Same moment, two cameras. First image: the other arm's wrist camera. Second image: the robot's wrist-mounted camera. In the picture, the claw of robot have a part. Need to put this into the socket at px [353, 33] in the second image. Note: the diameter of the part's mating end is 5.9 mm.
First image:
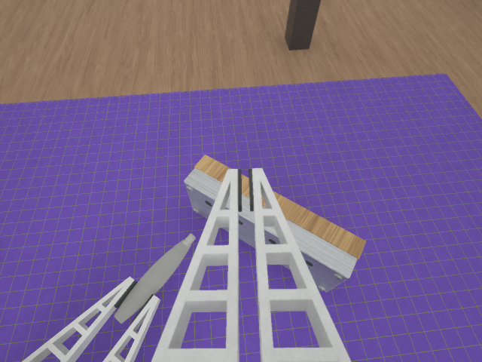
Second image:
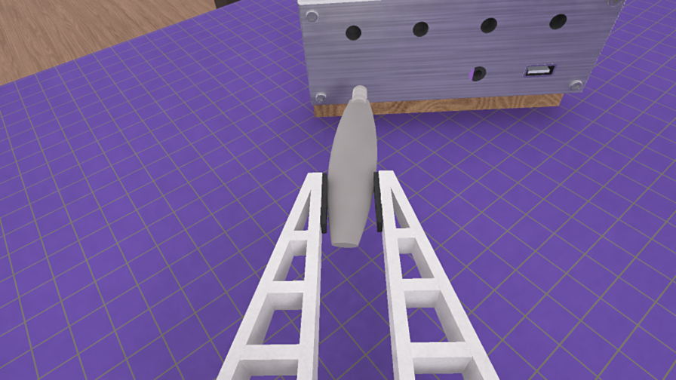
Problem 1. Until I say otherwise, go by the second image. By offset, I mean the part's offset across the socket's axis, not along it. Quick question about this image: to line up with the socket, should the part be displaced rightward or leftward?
It should be displaced leftward.

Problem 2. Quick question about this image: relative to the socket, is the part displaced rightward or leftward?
It's displaced rightward.

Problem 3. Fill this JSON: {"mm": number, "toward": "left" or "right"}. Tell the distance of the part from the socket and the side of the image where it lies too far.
{"mm": 1.5, "toward": "right"}

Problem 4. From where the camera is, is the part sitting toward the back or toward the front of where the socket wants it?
back

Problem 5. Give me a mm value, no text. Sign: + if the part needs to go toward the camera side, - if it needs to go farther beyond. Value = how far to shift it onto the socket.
12.6

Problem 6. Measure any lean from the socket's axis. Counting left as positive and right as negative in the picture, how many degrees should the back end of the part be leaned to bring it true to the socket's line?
-5.4°
